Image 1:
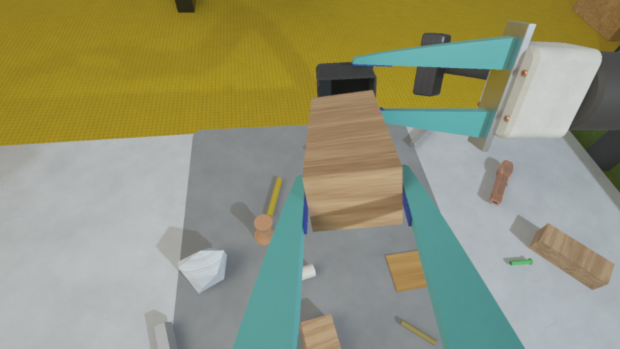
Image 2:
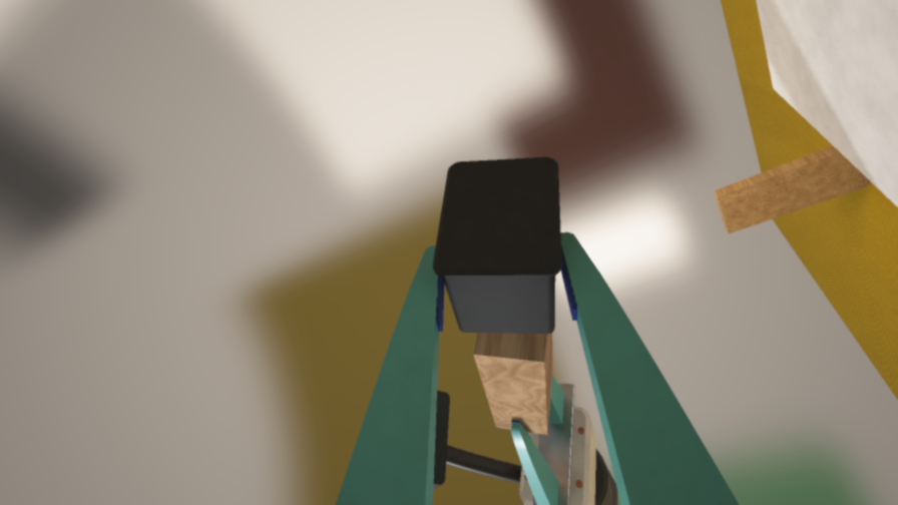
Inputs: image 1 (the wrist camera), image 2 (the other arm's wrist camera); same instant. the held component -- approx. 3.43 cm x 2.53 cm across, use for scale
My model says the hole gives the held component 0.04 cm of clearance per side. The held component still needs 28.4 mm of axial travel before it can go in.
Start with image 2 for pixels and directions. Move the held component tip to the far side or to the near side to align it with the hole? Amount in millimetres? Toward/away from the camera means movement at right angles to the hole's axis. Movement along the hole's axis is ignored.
near side, 3.1 mm

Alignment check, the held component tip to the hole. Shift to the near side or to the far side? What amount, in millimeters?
near side, 3.1 mm

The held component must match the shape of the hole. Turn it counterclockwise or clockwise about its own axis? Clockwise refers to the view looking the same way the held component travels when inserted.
clockwise

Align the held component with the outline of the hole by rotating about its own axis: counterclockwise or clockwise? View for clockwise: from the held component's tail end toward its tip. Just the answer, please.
clockwise

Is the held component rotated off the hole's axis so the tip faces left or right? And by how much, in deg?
0°

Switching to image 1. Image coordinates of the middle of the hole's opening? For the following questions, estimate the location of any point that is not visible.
(346, 99)

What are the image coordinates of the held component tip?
(343, 115)

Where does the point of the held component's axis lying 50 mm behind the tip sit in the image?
(348, 156)

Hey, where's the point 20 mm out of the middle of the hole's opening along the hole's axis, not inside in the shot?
(348, 109)

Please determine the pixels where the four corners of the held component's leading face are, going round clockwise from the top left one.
(311, 98), (372, 90), (374, 131), (317, 138)

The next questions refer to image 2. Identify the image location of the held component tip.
(514, 315)

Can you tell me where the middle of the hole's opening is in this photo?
(507, 280)

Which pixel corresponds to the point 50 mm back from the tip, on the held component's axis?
(521, 370)

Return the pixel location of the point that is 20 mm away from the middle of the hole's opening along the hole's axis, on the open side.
(512, 311)

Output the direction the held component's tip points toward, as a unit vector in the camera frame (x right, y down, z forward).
[-0.17, -0.59, -0.79]

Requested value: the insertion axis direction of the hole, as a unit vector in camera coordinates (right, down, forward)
[-0.17, -0.59, -0.79]

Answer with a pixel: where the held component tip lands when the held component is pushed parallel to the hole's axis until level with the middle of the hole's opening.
(508, 272)

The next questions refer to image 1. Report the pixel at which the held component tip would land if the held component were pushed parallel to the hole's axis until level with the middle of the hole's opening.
(342, 99)

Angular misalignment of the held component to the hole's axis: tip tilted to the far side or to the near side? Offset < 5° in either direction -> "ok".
ok
